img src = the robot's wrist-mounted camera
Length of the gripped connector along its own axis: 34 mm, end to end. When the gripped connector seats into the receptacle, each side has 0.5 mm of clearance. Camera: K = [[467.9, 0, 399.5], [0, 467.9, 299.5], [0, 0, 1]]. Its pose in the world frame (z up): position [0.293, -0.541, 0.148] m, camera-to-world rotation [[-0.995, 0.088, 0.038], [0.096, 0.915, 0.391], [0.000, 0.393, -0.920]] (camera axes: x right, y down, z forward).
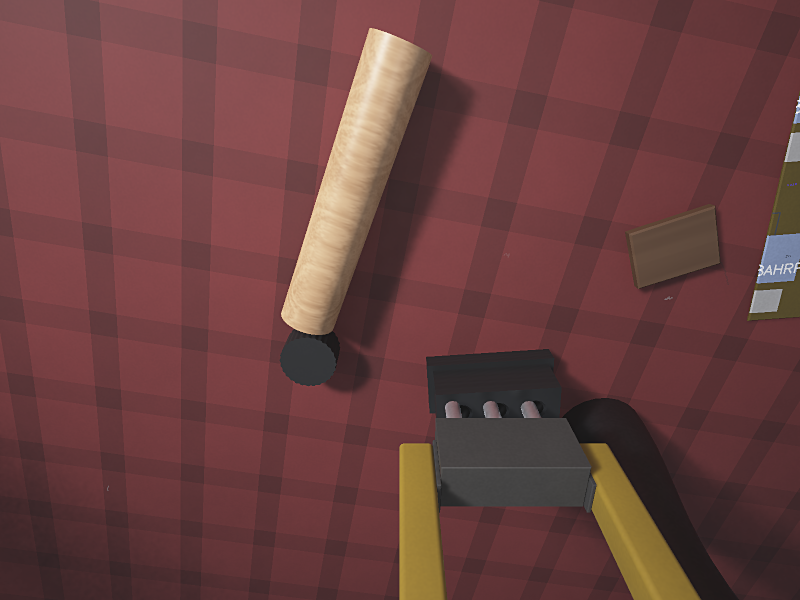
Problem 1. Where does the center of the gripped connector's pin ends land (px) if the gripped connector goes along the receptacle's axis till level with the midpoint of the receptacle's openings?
(488, 400)
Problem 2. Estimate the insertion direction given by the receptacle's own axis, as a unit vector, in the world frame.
[0.00, 0.00, -1.00]
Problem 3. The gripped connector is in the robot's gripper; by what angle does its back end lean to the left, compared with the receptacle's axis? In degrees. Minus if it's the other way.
0
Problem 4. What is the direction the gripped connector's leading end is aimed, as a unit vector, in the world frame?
[0.00, 0.00, -1.00]
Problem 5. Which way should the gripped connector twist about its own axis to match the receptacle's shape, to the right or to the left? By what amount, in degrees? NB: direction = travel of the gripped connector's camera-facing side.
Left, 4 deg
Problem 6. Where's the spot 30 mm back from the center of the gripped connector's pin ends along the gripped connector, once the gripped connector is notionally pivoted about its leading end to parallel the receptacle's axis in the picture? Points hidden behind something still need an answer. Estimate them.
(511, 477)
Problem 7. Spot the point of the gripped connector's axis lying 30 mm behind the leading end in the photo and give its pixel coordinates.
(511, 477)
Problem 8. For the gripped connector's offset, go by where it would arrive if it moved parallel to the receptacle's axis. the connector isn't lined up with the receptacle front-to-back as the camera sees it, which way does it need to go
back, away from the camera
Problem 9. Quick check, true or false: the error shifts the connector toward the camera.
True
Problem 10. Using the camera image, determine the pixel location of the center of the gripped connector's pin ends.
(490, 407)
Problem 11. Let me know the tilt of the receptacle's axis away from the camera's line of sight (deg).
38 deg
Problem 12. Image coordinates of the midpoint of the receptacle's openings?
(498, 412)
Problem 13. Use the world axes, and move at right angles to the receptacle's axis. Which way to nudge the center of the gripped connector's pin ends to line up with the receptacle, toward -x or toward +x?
-x
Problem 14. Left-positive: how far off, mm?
2.0 mm
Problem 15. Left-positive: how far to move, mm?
-2.0 mm
